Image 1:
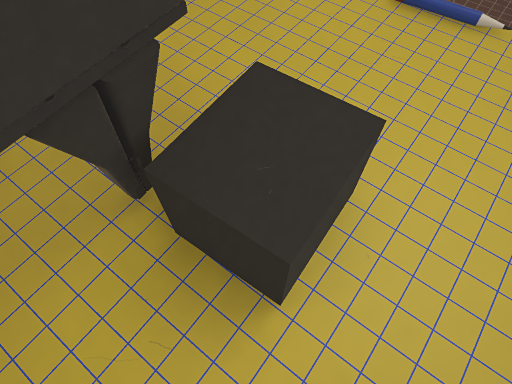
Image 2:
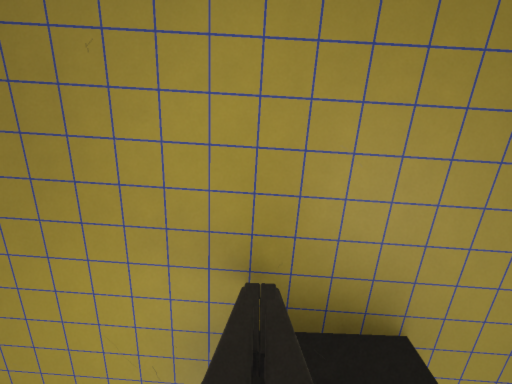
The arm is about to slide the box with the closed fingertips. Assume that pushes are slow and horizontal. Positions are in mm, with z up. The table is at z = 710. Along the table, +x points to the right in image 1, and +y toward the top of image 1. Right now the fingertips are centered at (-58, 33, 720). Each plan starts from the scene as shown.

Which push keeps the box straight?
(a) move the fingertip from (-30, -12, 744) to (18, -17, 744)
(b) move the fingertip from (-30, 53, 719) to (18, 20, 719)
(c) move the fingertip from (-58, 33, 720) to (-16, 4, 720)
(b)

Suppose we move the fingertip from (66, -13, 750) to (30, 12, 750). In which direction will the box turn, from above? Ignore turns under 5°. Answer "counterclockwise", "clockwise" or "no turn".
no turn

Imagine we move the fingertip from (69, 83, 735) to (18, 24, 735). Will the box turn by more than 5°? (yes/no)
no

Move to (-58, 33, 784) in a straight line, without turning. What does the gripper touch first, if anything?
Nothing

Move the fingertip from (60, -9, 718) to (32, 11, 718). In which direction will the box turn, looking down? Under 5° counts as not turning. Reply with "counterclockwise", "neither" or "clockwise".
neither

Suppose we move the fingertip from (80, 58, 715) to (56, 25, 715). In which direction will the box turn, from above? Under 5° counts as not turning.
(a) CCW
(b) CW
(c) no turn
b
